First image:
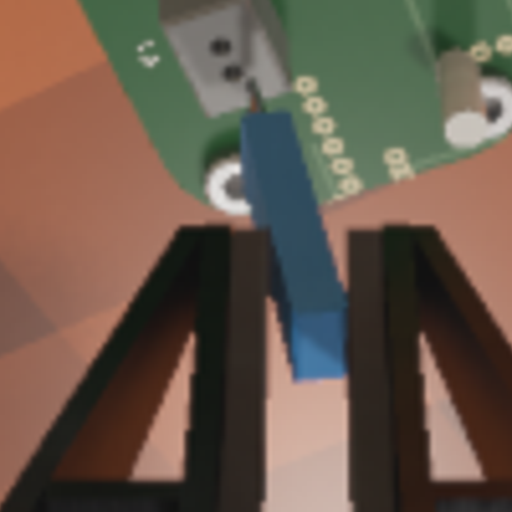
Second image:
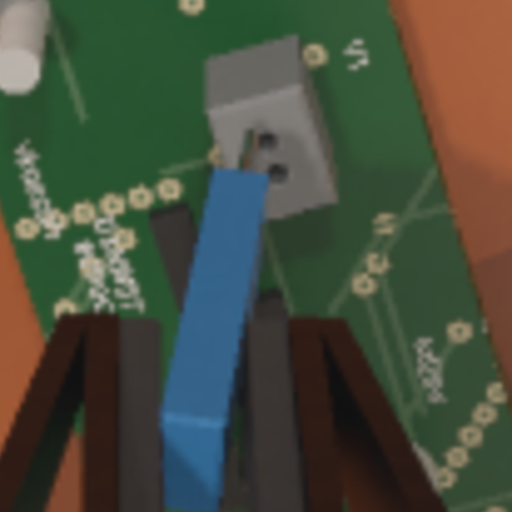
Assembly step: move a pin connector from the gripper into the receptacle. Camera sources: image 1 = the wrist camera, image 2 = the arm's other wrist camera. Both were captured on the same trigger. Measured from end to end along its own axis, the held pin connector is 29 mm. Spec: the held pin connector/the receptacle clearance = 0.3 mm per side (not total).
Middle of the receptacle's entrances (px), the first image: [226, 60]
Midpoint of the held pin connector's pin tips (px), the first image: [251, 98]
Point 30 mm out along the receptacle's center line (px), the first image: [235, 334]
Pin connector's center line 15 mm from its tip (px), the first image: [285, 218]
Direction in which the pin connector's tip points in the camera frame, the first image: [-0.17, -0.60, 0.78]
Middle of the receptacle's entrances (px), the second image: [272, 159]
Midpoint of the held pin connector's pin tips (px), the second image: [249, 152]
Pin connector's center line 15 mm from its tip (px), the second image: [221, 299]
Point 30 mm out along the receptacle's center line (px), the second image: [286, 471]
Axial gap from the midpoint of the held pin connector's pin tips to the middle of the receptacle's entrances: 0.2 cm
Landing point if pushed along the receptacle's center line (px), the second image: [249, 134]
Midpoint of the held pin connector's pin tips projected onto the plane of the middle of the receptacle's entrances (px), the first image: [250, 80]
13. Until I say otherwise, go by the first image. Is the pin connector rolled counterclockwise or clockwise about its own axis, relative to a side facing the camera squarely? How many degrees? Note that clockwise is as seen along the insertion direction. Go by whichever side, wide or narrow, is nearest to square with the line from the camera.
Hard to tell from this view: probably between 21° clockwise and 10° counterclockwise. I'd look again from closer, or from another side.
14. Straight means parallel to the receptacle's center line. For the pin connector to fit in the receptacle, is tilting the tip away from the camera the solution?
No
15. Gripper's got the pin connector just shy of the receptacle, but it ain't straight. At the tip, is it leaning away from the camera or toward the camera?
Away
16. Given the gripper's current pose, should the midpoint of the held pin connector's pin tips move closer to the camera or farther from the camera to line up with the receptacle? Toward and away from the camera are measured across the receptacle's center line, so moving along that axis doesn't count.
Closer
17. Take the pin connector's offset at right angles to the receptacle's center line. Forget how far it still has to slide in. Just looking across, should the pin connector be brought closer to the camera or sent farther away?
closer
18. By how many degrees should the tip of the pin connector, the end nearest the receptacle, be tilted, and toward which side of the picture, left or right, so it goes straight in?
7° to the right
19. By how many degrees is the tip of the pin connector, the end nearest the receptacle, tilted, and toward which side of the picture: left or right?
7° to the left
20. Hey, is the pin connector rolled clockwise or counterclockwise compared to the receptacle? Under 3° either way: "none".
Clockwise
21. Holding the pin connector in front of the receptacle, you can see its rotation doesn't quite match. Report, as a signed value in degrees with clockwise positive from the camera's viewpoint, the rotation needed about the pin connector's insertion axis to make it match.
-20 degrees
